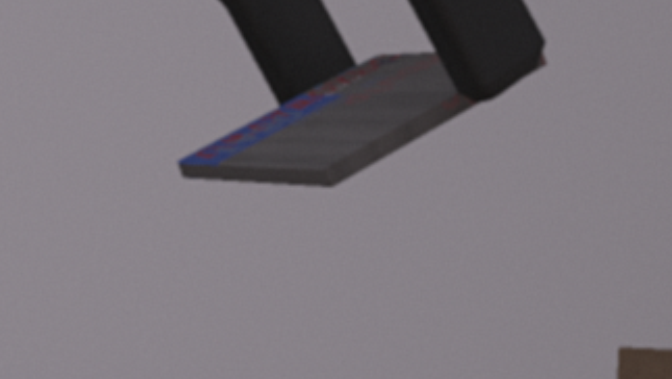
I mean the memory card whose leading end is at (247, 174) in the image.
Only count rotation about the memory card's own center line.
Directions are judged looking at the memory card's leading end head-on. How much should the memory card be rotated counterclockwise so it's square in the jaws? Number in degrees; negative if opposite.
+8
